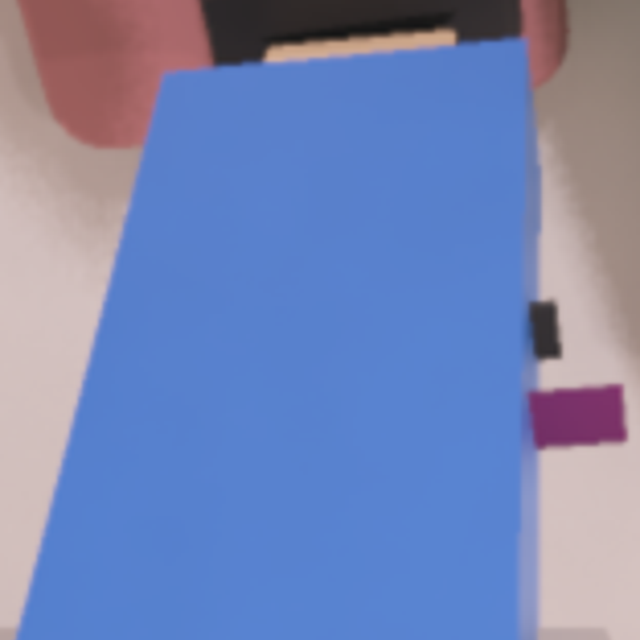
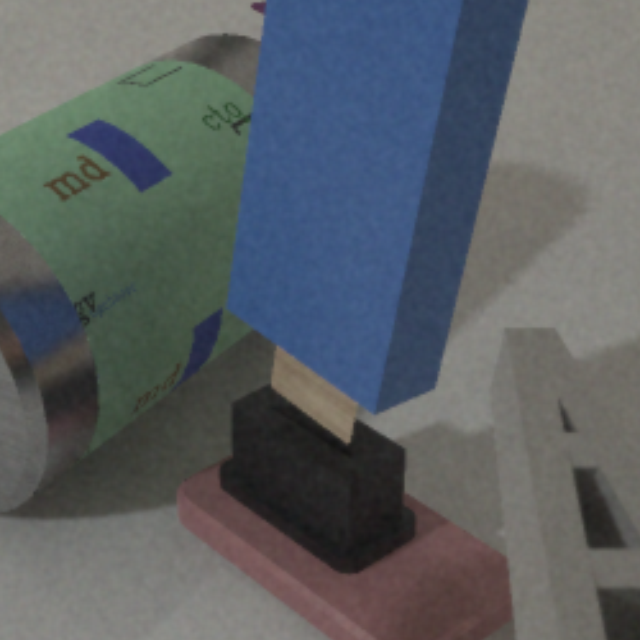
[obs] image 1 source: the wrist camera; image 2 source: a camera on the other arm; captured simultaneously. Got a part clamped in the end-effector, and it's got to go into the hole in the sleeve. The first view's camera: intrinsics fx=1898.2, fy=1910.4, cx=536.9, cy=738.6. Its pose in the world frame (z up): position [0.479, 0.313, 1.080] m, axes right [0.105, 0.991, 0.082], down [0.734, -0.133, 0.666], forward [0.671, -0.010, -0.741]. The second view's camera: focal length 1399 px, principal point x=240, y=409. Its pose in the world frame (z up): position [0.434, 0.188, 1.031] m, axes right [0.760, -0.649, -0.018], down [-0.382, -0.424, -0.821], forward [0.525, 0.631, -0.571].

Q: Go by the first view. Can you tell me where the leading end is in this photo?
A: x=364, y=53
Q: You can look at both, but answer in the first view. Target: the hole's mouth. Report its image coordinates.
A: x=361, y=42
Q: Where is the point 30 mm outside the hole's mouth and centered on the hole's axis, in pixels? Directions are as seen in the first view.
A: x=366, y=201
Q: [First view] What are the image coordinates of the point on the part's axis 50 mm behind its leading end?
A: x=317, y=423
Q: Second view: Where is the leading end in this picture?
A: x=316, y=412
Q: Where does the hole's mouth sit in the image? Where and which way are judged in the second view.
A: x=316, y=426
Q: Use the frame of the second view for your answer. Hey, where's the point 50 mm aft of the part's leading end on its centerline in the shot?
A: x=378, y=73
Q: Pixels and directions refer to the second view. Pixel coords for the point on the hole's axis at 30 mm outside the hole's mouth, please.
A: x=319, y=236
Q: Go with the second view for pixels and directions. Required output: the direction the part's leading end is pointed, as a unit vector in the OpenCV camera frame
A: [-0.12, 0.81, 0.57]
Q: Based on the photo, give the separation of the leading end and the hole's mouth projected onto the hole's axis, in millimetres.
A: 2.3 mm
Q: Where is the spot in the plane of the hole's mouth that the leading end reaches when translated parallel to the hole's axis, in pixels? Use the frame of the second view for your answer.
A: x=315, y=425
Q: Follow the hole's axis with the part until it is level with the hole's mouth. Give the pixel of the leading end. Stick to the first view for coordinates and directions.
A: x=363, y=42
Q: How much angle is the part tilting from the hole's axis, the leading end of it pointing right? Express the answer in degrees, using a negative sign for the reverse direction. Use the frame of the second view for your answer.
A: -7.8
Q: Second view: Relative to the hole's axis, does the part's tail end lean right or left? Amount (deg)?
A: right, 7.8°
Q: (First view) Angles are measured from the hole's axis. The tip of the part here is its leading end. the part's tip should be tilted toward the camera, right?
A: no
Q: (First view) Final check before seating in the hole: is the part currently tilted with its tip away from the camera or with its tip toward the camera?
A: It is tilted with its tip 6.2° toward the camera.
